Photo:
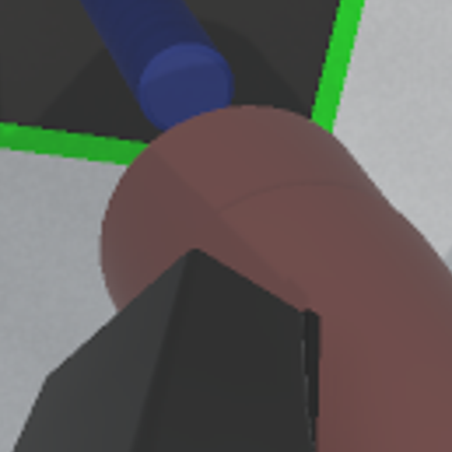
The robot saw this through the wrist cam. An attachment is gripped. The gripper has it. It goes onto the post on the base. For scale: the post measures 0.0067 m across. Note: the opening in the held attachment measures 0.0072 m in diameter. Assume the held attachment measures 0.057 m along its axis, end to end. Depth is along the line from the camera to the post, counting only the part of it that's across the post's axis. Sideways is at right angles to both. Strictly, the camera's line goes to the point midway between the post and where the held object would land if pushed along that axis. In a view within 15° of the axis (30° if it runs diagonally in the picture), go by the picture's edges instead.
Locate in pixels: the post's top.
[187, 92]
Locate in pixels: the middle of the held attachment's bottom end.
[237, 236]
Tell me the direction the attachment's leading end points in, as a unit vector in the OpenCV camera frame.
[-0.29, -0.39, 0.87]
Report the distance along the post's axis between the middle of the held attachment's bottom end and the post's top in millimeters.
21.0 mm
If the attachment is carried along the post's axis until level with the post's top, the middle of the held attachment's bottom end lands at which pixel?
[167, 117]
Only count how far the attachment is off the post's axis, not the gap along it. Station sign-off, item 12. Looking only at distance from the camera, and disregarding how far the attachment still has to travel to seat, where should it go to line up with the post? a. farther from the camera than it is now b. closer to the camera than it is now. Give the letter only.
b
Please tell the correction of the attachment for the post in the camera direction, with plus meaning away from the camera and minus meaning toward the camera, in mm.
-0.8 mm
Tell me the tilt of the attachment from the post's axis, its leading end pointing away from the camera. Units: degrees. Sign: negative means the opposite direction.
-1
